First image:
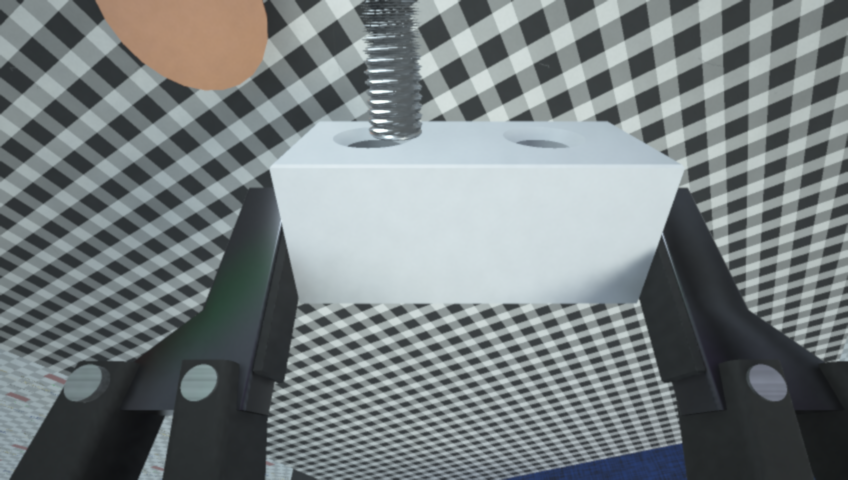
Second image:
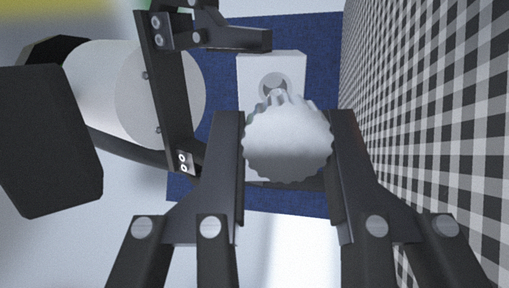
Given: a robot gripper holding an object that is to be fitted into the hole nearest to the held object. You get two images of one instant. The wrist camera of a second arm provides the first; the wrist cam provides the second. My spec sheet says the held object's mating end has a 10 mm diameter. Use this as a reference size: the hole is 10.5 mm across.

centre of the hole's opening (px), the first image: (373, 136)
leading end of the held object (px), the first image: (395, 133)
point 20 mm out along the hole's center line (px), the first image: (363, 6)
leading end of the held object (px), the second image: (277, 98)
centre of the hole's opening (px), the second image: (275, 89)
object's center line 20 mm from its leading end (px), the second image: (280, 115)
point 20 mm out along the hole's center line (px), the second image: (278, 103)
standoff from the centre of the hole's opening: 0.2 mm
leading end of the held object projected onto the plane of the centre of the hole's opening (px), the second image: (277, 98)
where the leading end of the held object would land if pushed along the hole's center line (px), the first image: (396, 134)
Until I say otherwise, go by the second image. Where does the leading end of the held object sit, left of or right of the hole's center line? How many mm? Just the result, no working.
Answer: 0.1 mm right
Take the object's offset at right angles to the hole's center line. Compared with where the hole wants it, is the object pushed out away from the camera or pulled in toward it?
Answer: Pushed out
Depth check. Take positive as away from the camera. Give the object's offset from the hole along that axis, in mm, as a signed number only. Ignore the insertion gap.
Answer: +4.1
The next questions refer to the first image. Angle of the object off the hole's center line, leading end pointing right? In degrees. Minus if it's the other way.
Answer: 0
